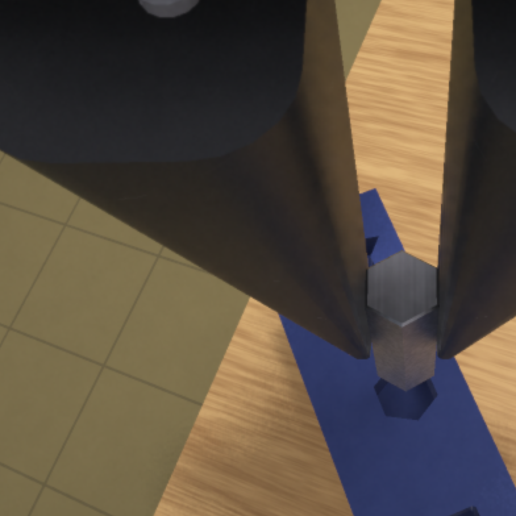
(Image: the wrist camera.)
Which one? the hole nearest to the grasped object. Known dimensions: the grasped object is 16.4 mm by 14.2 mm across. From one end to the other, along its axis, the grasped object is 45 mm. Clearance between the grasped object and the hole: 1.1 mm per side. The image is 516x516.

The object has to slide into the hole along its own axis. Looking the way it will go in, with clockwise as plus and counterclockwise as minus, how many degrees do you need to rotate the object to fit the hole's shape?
-22°
